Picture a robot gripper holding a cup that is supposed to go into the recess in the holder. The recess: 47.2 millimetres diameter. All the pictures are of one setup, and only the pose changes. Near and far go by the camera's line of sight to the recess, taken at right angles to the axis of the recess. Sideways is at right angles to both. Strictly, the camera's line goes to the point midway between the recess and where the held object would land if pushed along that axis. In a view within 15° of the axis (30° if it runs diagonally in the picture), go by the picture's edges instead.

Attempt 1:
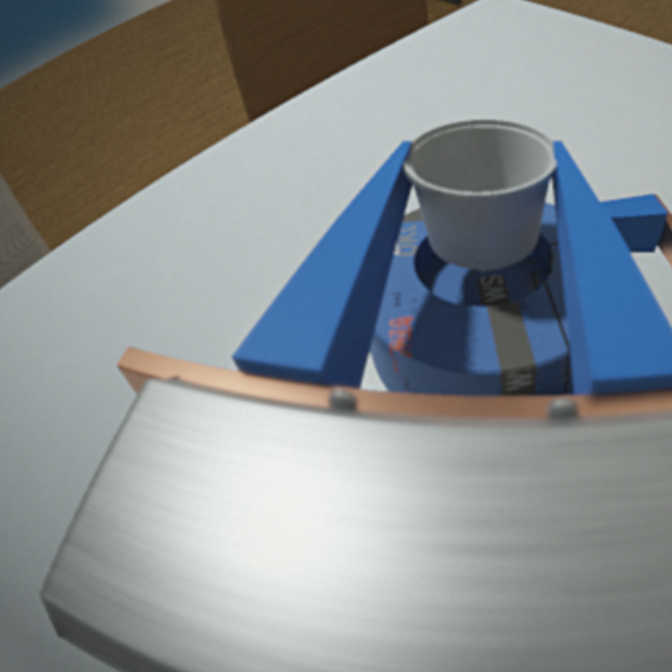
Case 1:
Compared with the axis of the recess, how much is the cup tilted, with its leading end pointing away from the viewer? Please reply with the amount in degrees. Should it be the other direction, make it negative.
0
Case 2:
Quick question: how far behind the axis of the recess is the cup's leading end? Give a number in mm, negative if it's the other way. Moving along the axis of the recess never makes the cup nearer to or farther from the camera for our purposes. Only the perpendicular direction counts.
3.2
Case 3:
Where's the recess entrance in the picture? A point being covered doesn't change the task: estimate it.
(483, 256)
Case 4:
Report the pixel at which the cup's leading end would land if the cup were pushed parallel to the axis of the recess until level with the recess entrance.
(484, 250)

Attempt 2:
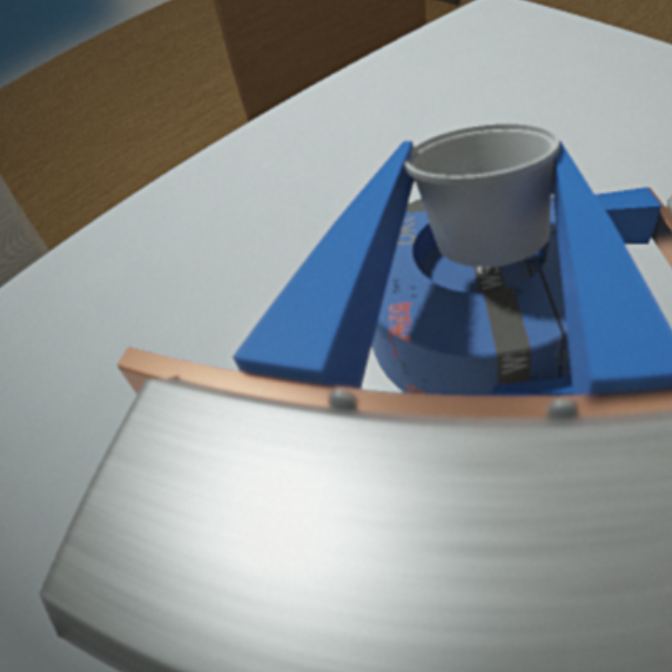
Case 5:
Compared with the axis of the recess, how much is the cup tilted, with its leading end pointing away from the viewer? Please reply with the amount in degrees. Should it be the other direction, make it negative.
-9
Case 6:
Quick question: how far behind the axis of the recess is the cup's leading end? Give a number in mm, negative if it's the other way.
-6.8
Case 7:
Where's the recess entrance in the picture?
(480, 245)
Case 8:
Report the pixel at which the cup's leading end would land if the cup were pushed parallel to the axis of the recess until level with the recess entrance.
(494, 257)

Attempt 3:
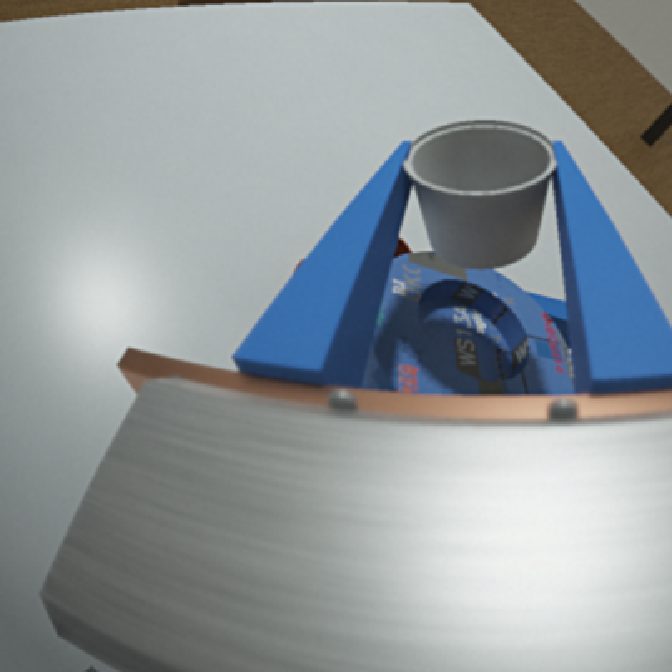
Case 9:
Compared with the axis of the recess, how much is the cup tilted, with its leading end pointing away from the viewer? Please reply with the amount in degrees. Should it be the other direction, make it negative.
14
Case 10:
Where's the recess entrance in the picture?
(476, 327)
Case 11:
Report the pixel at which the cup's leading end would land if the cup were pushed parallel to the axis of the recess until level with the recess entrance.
(434, 299)

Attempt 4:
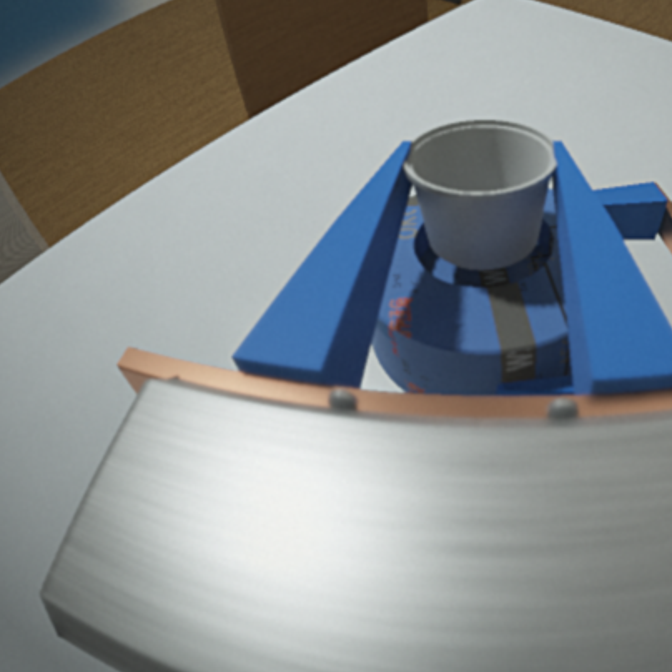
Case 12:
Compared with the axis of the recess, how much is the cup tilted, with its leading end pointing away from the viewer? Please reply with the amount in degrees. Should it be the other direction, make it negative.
0
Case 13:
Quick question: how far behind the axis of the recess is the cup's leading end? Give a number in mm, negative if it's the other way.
0.0
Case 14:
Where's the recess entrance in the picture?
(483, 239)
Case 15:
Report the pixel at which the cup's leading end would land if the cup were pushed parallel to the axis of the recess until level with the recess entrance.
(483, 239)
